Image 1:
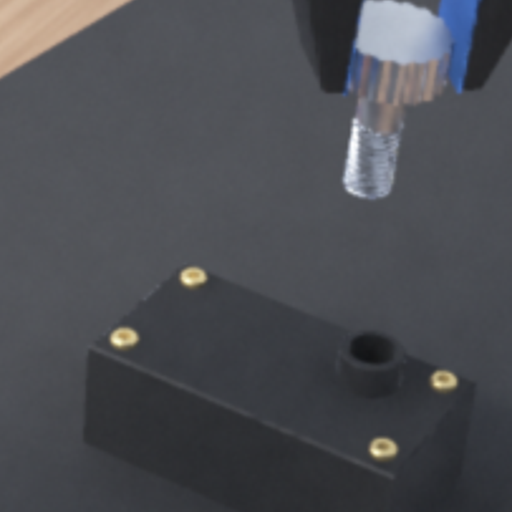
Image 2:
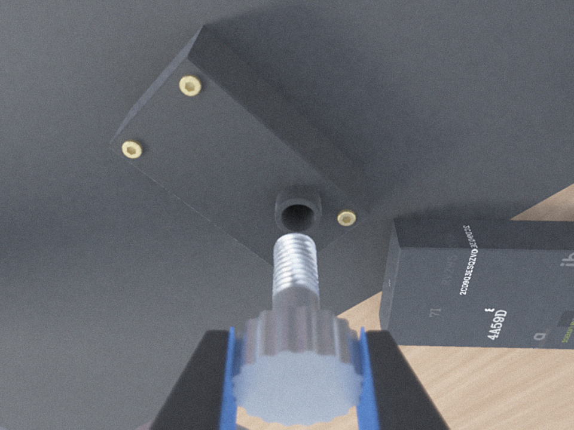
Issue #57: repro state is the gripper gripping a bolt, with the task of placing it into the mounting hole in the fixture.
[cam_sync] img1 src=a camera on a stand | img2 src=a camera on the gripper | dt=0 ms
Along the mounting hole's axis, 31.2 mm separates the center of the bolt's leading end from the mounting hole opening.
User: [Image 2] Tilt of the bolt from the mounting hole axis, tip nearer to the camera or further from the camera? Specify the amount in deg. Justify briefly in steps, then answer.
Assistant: Tip at [294, 247]
30 mm back along its center line: [296, 355]
If it were straight, that would be at [291, 351]
The difference has a component of 3.5 px further from the camera
At about 3.37 px/mm, that's 3.5 / 3.37 = 1.0 mm
Its back end leans asin(1.0 / 30) = 2° that way, so its tip points nearer to the camera
Answer: nearer, 2°
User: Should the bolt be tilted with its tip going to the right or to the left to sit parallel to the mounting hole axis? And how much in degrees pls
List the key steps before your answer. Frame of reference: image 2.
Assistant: Tip at [294, 247]
30 mm back along its center line: [296, 355]
If it were straight, that would be at [291, 351]
The difference has a component of 5.1 px to the right
At about 5.31 px/mm, that's 5.1 / 5.31 = 1.0 mm
Its back end leans asin(1.0 / 30) = 2° that way, so its tip points to the left
Answer: right, 2°
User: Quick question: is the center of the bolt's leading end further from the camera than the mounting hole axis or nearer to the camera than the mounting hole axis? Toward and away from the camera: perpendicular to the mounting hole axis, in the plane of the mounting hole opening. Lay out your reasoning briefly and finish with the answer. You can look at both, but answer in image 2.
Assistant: Image 2: tip at [294, 247], mounting hole at [298, 218]
Image 1: tip at [367, 186], mounting hole at [372, 349]
Let g be the gap along the axis, d the offset away from image 2's camera, and s the offset to the right in image 2
s ≈ -0.6 mm
In image 2 it looks 6.9 mm out along the axis: 0.61 g + 0.79 d = 6.9
In image 1 it looks 33.3 mm out along the axis: 0.8 g - 0.56 d + 0.21 s = 33.3
Solving: g = 31.1 mm, d = -15.3 mm
Answer: nearer
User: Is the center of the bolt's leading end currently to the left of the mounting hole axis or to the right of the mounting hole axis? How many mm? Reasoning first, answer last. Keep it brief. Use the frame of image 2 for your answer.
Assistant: Tip at [294, 247], mounting hole at [298, 218]
Gap along the axis ≈ 31.2 mm
Pushed straight in, it lands at [297, 175]
Its miss has a component of 2.1 px to the left
Scale that way ≈ 3.43 px/mm
Offset = 2.1 / 3.43 = 0.6 mm
Answer: left, 0.6 mm
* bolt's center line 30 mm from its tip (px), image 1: [389, 63]
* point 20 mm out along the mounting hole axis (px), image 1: [383, 272]
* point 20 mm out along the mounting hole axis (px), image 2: [297, 263]
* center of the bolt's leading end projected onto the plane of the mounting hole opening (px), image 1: [350, 307]
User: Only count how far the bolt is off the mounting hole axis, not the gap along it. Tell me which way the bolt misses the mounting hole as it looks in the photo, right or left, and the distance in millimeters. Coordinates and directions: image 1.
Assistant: Left, 5.8 millimeters
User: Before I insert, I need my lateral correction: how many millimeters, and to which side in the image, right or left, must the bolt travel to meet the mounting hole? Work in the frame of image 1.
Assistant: 5.8 mm, right
